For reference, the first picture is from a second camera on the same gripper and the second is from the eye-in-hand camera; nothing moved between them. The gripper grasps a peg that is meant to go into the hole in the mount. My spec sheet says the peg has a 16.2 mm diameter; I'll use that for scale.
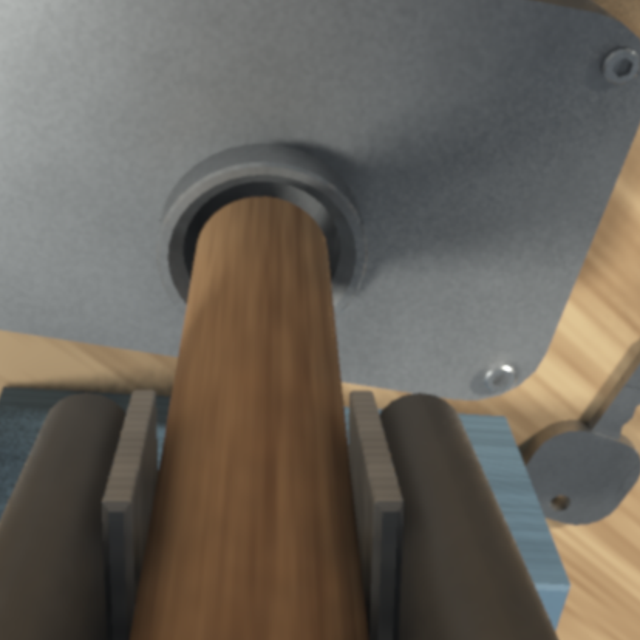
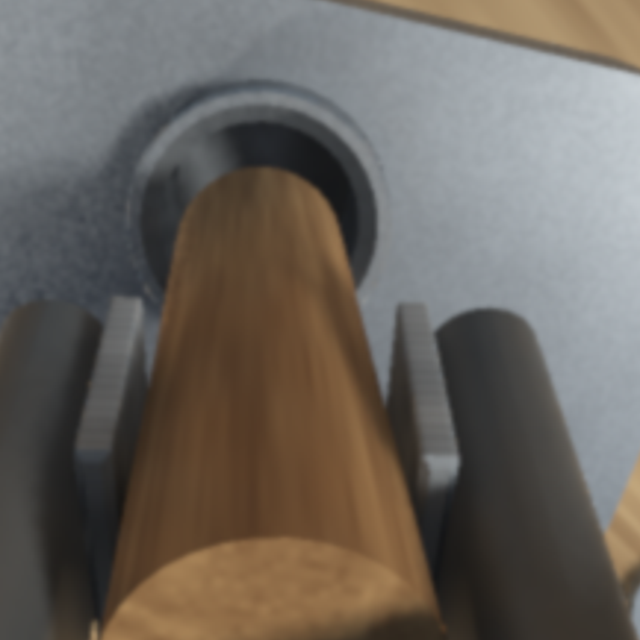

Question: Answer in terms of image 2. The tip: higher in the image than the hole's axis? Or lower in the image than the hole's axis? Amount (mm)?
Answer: lower, 1.6 mm
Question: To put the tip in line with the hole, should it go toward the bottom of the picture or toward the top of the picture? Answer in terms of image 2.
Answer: up
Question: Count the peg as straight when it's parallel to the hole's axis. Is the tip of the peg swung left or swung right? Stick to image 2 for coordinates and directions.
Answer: It's swung left.
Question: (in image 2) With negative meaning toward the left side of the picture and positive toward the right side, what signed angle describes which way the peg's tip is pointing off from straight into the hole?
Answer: -2°
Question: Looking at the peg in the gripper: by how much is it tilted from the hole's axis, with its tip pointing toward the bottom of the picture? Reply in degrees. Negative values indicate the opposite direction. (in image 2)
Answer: -2
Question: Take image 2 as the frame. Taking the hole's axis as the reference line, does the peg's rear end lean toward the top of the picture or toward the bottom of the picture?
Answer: down
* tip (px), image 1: (262, 256)
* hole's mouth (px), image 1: (262, 259)
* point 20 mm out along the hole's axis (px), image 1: (266, 358)
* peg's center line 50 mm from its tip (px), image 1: (251, 594)
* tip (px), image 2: (258, 250)
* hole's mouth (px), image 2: (258, 229)
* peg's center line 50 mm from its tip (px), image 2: (267, 507)
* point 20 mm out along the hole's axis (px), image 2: (252, 288)
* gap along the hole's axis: 1.9 mm
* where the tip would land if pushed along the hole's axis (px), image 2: (259, 245)
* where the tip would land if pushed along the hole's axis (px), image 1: (261, 248)
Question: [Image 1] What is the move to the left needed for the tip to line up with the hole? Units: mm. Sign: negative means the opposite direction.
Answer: 0.0
